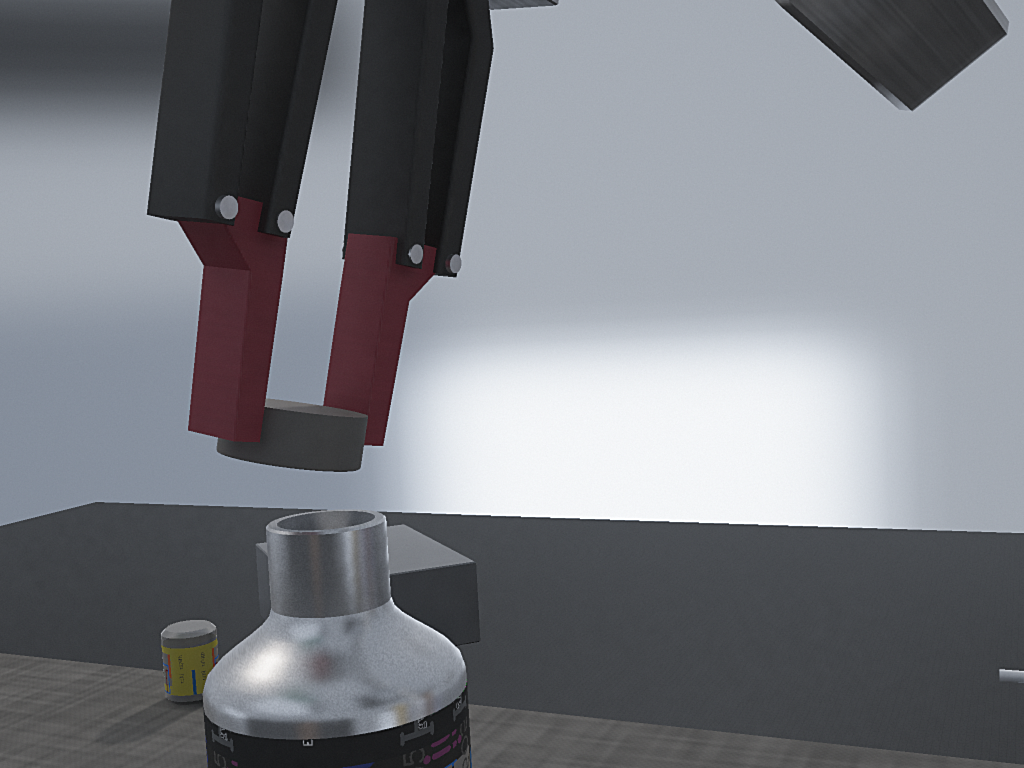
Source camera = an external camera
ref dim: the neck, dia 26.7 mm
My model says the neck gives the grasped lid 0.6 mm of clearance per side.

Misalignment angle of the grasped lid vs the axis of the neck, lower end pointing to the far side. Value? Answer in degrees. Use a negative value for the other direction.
-1.0

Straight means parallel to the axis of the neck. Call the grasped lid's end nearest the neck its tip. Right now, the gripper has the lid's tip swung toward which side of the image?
Left
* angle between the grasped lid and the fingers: 0.0°

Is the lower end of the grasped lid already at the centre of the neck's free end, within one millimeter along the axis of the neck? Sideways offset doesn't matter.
no
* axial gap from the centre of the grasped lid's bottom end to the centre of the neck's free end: 13.9 mm
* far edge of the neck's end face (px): (324, 510)
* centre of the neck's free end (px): (326, 520)
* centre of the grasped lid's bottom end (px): (289, 459)
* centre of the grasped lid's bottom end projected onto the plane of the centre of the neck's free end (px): (293, 520)
